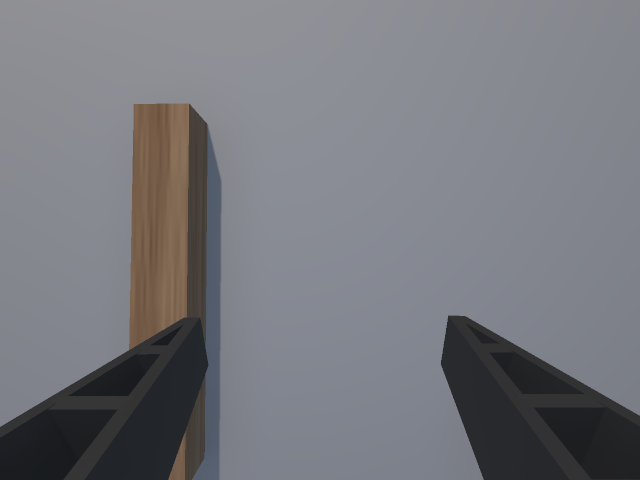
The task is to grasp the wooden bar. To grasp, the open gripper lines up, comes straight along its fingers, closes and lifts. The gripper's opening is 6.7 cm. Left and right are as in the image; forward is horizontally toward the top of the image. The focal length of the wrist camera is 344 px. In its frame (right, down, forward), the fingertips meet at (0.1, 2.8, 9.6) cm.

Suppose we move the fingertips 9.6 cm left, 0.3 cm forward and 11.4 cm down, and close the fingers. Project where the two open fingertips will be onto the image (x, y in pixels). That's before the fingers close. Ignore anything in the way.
(112, 289) and (220, 289)

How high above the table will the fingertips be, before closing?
1.1 cm

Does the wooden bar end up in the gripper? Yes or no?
Yes

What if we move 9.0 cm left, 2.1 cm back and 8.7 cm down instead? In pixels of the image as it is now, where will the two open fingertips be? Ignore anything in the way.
(91, 341) and (216, 340)

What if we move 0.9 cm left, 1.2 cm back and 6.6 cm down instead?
(232, 332) and (375, 331)
